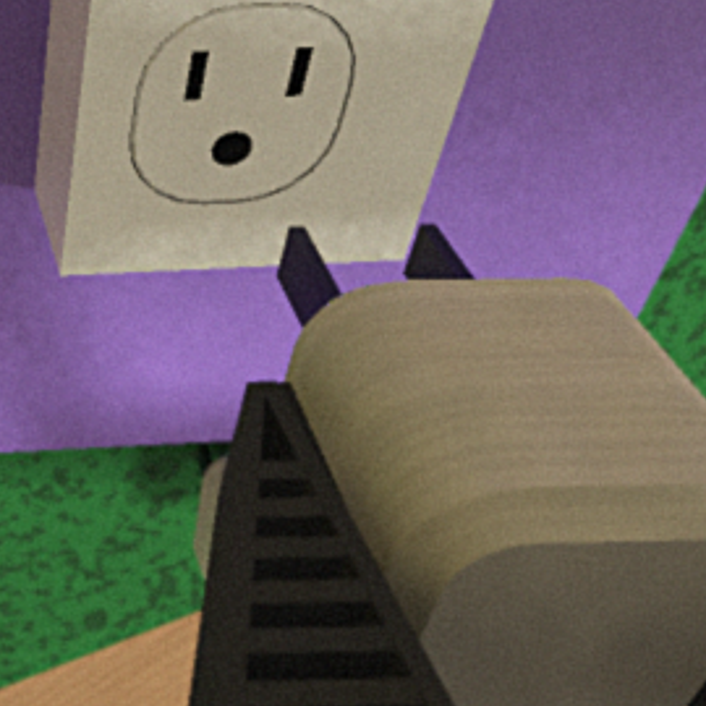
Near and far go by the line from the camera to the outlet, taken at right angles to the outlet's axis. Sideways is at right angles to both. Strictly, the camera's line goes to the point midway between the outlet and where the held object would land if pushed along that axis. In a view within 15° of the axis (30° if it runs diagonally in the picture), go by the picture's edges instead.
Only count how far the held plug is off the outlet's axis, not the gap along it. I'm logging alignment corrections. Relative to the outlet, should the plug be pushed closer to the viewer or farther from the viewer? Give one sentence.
It should be pushed closer to the viewer.
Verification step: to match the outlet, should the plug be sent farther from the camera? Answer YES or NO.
NO
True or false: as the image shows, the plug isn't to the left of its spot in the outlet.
False
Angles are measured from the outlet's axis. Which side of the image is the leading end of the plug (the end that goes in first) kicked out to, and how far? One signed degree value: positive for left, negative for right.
-1.9°
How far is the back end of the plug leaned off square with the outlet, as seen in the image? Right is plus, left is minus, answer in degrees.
-1.9°
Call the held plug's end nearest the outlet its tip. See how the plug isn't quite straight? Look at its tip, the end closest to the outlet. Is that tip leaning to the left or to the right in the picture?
Right
